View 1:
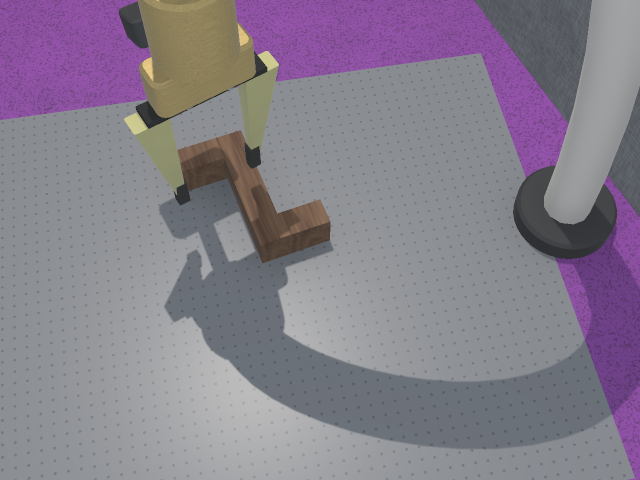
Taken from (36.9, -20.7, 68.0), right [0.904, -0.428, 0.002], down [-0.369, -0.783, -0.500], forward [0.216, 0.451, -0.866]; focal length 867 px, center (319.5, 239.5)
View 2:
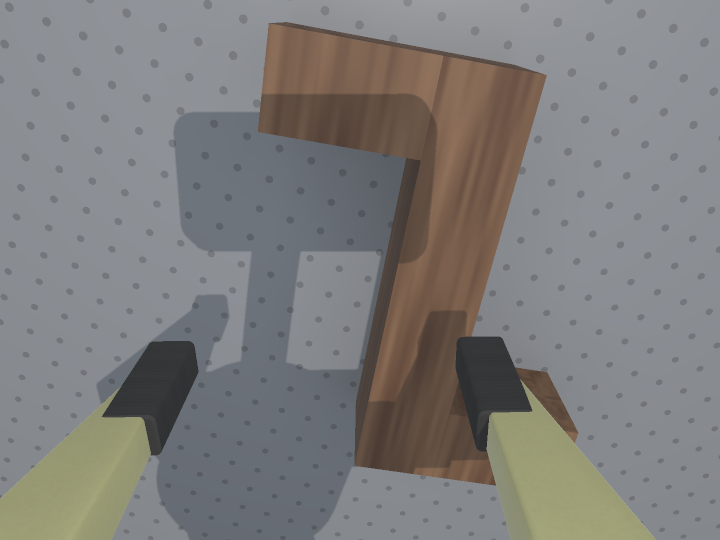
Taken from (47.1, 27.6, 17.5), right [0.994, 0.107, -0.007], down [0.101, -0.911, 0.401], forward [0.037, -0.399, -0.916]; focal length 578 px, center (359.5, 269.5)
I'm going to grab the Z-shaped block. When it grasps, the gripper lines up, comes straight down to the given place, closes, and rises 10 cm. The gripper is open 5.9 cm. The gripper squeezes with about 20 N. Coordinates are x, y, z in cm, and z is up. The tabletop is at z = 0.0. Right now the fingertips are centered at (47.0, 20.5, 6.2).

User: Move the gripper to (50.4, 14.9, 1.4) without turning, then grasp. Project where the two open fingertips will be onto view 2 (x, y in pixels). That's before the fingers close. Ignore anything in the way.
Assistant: (335, 429) and (506, 427)

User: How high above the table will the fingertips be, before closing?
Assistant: 1.4 cm

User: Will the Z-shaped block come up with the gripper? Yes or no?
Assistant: No
